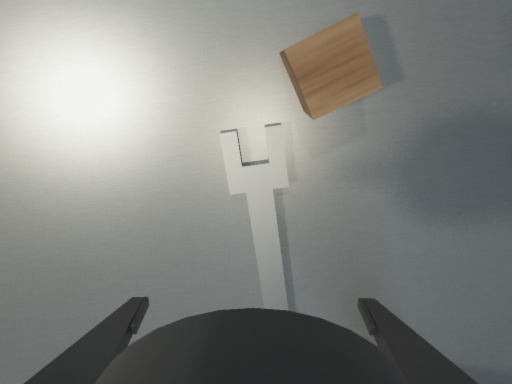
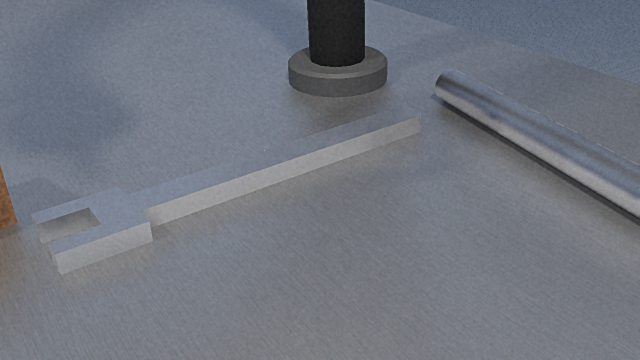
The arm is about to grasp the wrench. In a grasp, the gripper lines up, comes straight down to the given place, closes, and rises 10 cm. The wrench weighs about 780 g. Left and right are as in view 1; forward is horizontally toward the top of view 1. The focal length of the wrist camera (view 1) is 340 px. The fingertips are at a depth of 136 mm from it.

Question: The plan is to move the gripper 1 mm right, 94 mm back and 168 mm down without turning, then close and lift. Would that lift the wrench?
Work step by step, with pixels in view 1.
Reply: Open fingertips: [212, 270] and [299, 270]
Their height above the table: 8 mm
Way in: clear.
The fingers overlap it by 6 mm from their tips.
Width at the pads: 23 mm
Once gripped, the pads press on it about 5° from head-on.
Weight: about 780 g
Center of mass: [269, 259], 11 mm horizontally from the middle of where it's gripped
The pads can hold that.
Answer: Yes

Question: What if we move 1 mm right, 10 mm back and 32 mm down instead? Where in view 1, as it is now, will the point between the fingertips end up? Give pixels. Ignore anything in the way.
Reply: [256, 275]

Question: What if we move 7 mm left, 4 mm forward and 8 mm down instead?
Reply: [235, 281]

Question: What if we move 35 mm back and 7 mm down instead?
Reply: [253, 356]

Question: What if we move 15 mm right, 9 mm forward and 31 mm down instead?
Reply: [286, 243]

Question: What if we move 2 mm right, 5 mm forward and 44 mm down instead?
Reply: [257, 238]
